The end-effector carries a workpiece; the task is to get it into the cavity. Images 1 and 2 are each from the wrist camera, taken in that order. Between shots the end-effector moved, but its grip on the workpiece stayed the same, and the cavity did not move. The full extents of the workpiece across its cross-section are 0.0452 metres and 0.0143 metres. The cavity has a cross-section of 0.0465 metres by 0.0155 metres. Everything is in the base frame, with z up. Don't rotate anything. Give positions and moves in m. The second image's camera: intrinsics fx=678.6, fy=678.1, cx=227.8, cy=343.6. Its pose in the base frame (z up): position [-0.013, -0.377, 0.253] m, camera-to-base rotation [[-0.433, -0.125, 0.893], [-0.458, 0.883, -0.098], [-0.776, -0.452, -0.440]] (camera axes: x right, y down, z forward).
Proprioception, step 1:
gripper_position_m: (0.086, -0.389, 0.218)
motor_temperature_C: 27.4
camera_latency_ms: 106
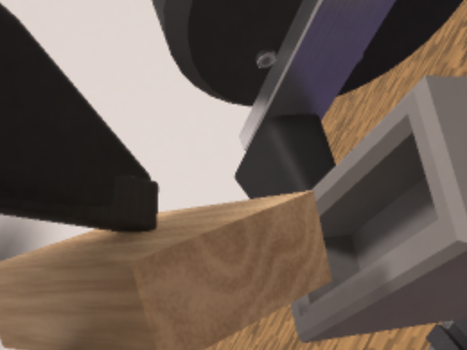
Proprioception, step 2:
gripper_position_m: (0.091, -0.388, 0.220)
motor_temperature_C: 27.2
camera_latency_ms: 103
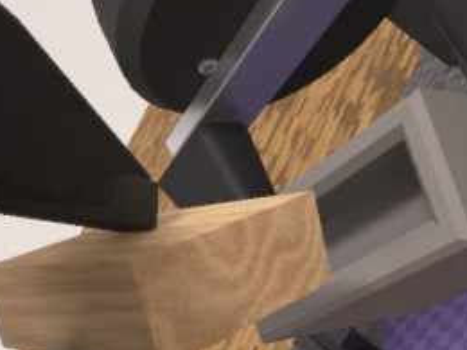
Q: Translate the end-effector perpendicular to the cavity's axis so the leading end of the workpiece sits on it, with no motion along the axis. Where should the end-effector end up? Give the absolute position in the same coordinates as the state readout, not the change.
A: (0.091, -0.388, 0.220)
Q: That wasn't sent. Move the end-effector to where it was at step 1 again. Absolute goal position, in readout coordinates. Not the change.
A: (0.086, -0.389, 0.218)
